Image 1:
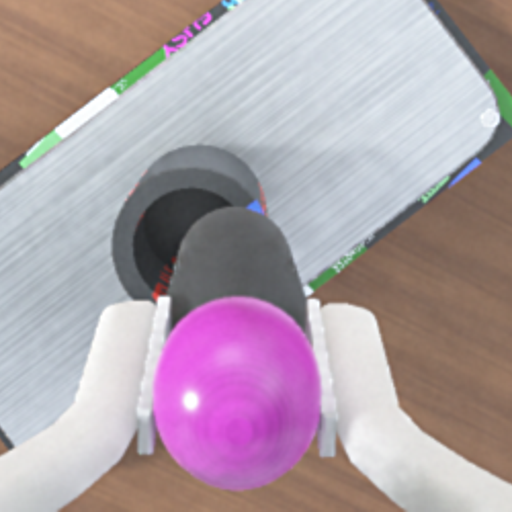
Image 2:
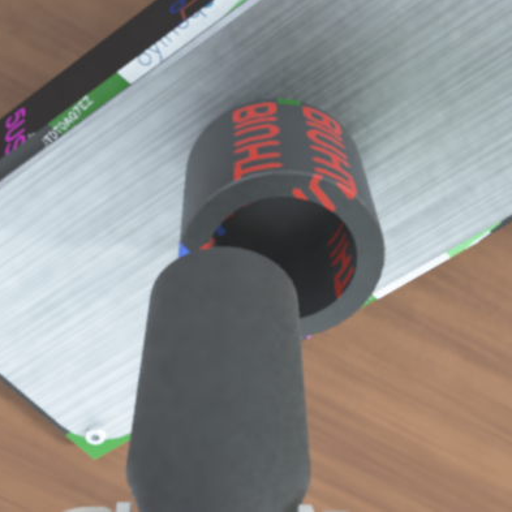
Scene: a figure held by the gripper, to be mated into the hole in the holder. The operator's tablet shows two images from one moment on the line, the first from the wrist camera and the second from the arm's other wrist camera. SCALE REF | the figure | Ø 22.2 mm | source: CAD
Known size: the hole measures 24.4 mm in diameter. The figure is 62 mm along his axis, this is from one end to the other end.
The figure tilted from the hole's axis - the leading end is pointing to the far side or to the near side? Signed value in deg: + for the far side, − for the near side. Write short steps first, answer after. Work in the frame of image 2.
Leading end at [223, 302]
30 mm back along its center line: [218, 472]
If it were straight, that would be at [222, 461]
The difference has a component of 11.0 px to the far side
At about 5.89 px/mm, that's 11.0 / 5.89 = 1.9 mm
Its back end leans asin(1.9 / 30) = 4° that way, so its leading end points to the near side
=> -4

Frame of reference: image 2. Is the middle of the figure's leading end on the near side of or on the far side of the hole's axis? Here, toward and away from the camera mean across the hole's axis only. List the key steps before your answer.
Image 2: leading end at [223, 302], hole at [281, 261]
Image 1: leading end at [234, 264], hole at [190, 246]
Let g be the gap along the axis, d the offset away from image 2's camera, and s the offset to the right in image 2
s ≈ -9.3 mm
In image 2 it looks 5.4 mm out along the axis: 0.58 g + 0.81 d + 0.05 s = 5.4
In image 1 it looks 1.4 mm out along the axis: 0.31 g - 0.91 d + 0.27 s = 1.4
Solving: g = 10.9 mm, d = -0.6 mm
=> Near side

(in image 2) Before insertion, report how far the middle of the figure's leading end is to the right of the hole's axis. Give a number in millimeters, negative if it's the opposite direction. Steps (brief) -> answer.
Leading end at [223, 302], hole at [281, 261]
Gap along the axis ≈ 10.8 mm
Pushed straight in, it lands at [223, 260]
Its miss has a component of 57.6 px left
Scale that way ≈ 6.21 px/mm
Offset = 57.6 / 6.21 = 9.3 mm
=> -9.3

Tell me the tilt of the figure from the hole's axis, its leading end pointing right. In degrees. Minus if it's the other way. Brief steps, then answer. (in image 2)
Leading end at [223, 302]
30 mm back along its center line: [218, 472]
If it were straight, that would be at [222, 461]
The difference has a component of 5.2 px left
At about 8.36 px/mm, that's 5.2 / 8.36 = 0.6 mm
Its back end leans asin(0.6 / 30) = 1° that way, so its leading end points right
=> 1
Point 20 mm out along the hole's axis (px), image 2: [289, 344]
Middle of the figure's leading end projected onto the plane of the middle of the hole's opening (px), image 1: [235, 246]

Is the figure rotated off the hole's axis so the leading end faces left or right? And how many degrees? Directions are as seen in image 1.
1° left

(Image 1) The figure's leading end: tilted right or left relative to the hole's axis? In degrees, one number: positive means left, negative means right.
1
